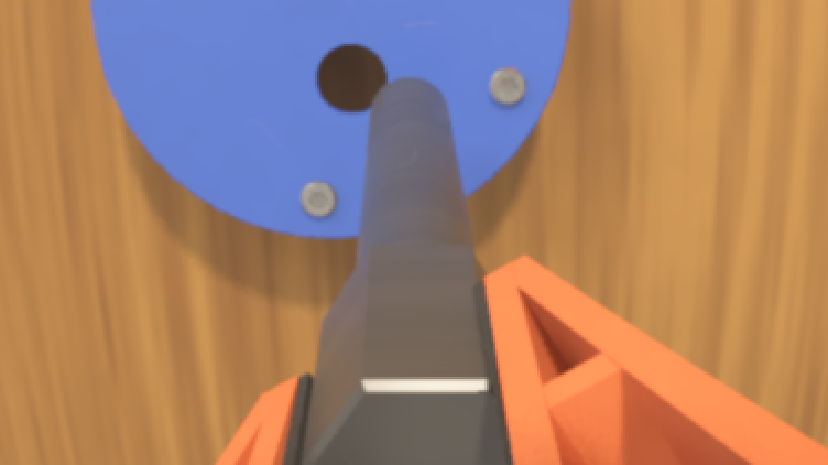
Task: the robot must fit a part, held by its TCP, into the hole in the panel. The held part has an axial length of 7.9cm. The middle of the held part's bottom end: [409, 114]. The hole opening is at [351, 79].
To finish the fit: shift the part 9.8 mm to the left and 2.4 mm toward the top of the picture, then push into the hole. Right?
No. Tilt the part's tail end 6° toward the top of the picture, pivoting on its tip. Then make that move, and slide it straight in.
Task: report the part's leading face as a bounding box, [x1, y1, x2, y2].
[370, 77, 448, 151]
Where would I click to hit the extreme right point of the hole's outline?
[387, 79]
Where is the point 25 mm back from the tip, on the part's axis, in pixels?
[412, 176]
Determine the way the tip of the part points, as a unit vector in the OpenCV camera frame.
[-0.01, -0.20, 0.98]
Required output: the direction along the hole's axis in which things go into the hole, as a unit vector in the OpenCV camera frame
[0.01, -0.10, 1.00]
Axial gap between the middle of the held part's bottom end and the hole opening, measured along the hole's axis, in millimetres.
Unclear from nearly end-on: probably 9 to 25 mm. A side view would help.
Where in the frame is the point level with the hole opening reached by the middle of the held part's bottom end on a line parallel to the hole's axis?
[410, 93]
